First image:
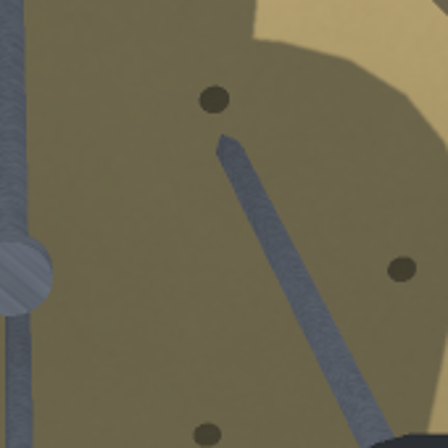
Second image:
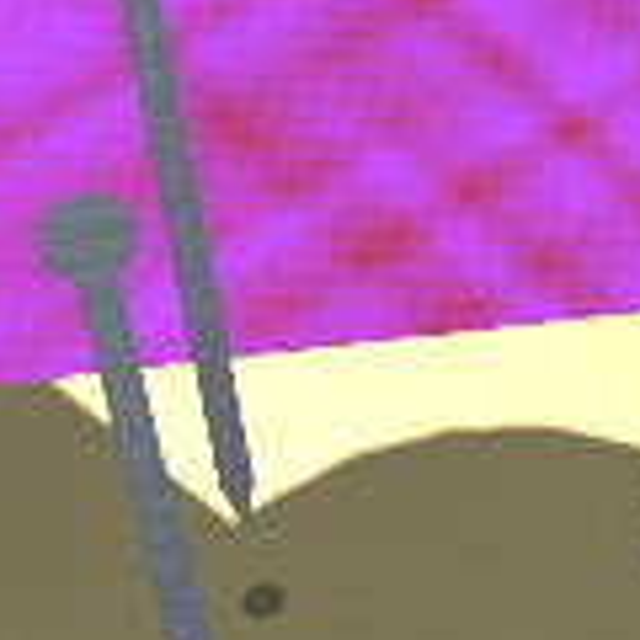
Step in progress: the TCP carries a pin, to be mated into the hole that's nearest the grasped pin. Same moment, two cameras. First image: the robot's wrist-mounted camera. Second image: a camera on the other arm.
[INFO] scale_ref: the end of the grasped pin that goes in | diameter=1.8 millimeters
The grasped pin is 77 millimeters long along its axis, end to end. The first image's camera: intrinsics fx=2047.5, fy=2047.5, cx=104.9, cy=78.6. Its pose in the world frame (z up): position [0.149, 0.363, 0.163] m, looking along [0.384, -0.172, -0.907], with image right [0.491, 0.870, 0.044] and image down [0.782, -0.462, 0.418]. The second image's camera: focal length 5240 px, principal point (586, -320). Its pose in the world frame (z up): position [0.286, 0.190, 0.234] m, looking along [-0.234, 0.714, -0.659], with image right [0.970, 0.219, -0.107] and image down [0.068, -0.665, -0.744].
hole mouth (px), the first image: (214, 99)
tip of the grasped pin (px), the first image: (222, 136)
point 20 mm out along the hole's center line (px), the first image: (243, 232)
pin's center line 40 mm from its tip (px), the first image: (362, 413)
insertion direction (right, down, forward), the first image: [-0.04, -0.42, 0.91]
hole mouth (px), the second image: (263, 601)
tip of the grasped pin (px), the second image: (245, 524)
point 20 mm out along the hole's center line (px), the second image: (201, 337)
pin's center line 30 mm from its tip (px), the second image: (149, 52)
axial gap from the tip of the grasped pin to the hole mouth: 6 mm
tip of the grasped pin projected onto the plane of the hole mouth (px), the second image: (263, 601)
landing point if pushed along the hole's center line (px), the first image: (214, 99)
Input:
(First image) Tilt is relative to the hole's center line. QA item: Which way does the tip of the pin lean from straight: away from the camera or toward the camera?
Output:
The tip leans 4° away from the camera.
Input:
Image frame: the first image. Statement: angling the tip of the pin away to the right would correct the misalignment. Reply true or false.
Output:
true
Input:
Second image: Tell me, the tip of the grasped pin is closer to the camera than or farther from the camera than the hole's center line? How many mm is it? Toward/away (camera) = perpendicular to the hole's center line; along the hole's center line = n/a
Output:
0 mm
